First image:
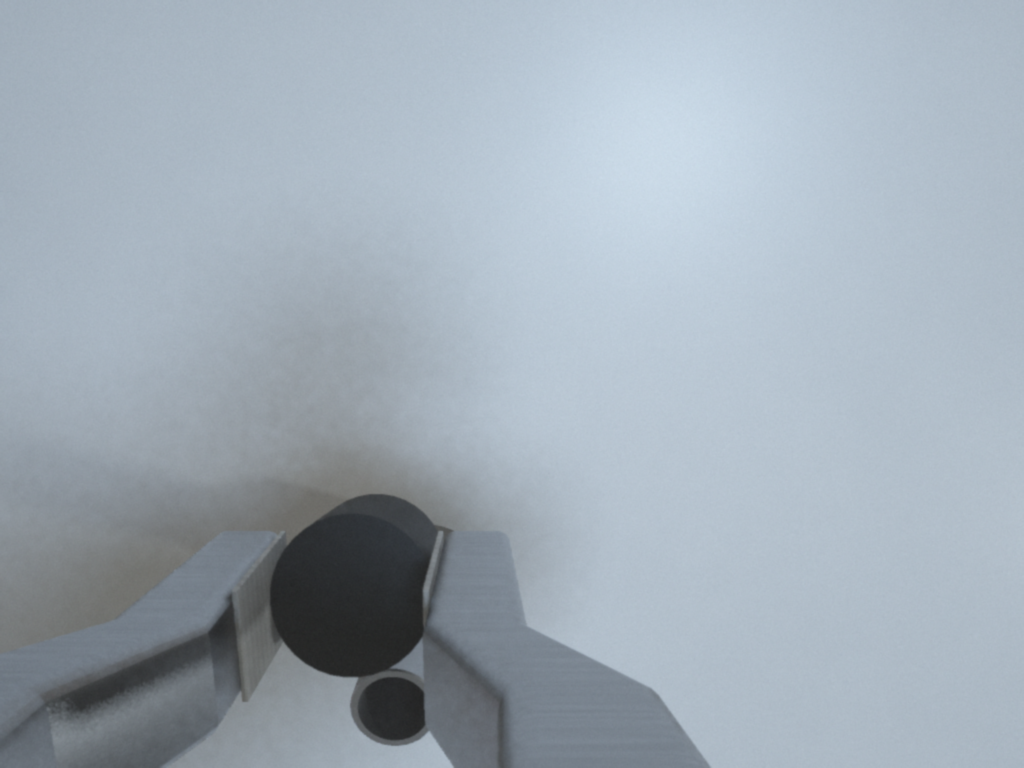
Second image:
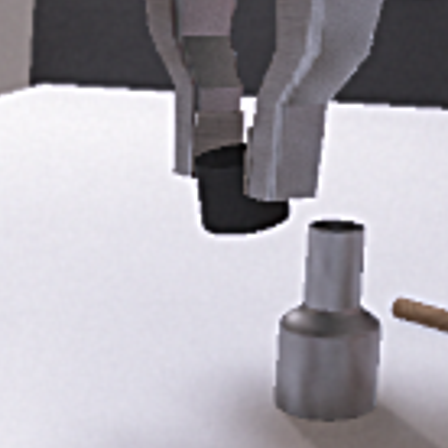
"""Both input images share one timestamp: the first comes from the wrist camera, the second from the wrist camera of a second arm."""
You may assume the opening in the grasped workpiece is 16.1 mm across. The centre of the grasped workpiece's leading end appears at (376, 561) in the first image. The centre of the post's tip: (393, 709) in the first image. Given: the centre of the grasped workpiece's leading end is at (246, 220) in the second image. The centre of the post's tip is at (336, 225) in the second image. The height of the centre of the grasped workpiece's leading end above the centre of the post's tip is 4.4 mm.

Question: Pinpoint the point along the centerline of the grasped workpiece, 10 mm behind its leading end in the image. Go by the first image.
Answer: (362, 581)

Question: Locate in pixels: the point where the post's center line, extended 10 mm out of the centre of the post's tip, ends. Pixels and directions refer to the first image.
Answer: (381, 755)

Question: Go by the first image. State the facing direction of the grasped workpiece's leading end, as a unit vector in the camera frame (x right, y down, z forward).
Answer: [-0.01, 0.01, 1.00]

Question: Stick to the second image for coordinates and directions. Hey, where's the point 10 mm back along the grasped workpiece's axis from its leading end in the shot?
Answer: (241, 179)

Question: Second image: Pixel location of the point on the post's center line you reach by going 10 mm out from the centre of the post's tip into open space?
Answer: (339, 186)

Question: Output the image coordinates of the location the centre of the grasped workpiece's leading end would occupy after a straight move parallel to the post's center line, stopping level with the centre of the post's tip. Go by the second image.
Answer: (245, 238)

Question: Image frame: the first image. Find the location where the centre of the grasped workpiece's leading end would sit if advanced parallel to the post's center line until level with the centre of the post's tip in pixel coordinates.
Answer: (382, 548)

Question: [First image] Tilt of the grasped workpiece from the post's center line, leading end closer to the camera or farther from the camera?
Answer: Farther

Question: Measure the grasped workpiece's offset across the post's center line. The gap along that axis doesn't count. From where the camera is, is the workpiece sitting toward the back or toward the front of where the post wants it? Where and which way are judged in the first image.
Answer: front

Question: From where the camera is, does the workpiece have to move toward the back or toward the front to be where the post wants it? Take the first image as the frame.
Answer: back

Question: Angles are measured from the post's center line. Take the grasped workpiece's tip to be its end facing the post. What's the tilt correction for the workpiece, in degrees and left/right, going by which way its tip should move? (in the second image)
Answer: 10° left

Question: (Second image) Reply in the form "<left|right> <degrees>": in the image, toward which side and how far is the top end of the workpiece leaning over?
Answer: left 10
